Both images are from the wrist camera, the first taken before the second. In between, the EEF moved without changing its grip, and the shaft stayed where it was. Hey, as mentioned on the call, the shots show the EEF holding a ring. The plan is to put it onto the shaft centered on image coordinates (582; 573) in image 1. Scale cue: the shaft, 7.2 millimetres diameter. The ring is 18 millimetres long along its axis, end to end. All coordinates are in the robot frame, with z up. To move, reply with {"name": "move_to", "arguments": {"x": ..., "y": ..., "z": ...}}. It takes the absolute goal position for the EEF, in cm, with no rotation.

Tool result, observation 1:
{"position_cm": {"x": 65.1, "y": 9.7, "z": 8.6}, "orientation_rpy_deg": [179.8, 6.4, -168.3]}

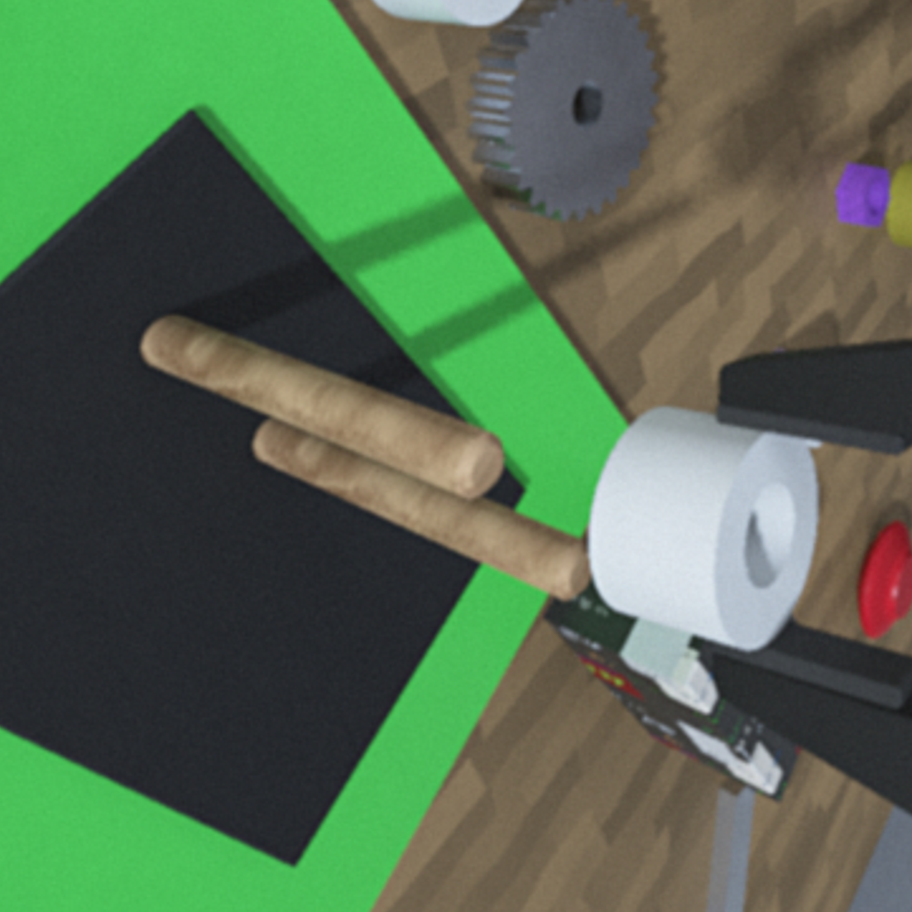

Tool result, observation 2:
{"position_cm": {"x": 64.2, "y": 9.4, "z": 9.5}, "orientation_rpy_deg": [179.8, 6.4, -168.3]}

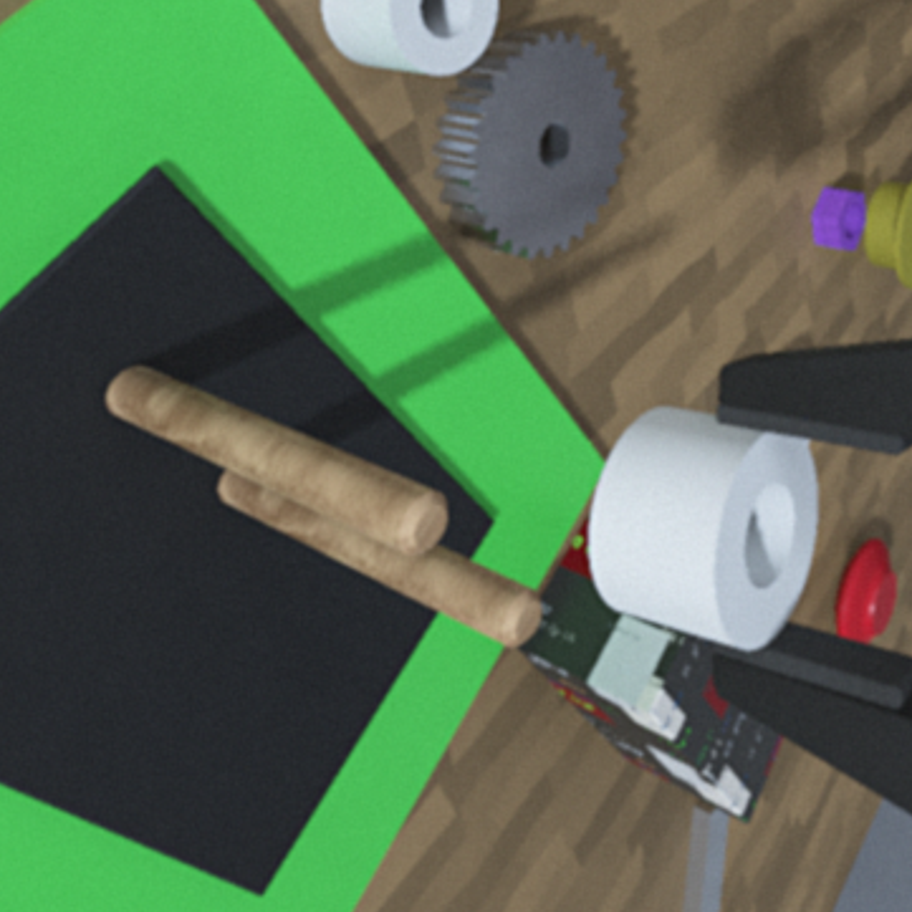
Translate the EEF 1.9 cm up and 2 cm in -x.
{"name": "move_to", "arguments": {"x": 62.2, "y": 9.4, "z": 11.4}}
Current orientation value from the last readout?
[179.8, 6.4, -168.3]
